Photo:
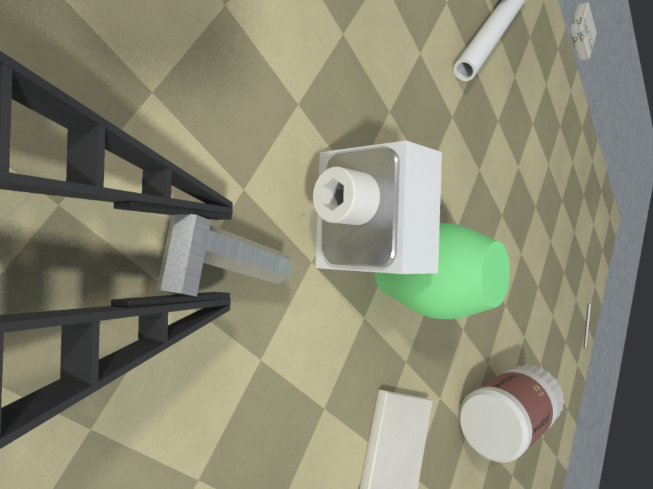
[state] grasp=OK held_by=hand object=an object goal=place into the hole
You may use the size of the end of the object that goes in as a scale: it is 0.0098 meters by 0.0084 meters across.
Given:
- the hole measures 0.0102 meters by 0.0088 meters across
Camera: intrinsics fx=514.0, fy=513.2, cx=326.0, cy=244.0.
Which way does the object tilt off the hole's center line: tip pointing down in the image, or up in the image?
Down

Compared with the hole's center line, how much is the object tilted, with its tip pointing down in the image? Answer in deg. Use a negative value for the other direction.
12

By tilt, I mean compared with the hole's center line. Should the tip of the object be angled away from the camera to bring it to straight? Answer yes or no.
no

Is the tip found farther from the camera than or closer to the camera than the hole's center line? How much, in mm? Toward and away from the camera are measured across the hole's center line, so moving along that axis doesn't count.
Farther, 8.8 mm

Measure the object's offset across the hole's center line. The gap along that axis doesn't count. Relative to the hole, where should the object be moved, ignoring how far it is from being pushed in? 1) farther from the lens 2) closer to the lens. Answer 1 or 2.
2

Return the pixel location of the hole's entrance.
[332, 194]

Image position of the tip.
[281, 268]

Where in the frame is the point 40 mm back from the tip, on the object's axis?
[184, 236]

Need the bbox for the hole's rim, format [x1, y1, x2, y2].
[321, 178, 343, 210]

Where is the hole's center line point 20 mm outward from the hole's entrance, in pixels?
[285, 187]

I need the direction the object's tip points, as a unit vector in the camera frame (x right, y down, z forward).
[0.50, 0.23, 0.83]

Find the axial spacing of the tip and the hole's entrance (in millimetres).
11.0 mm

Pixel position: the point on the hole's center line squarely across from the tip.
[307, 190]

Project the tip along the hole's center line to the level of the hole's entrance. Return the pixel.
[306, 268]
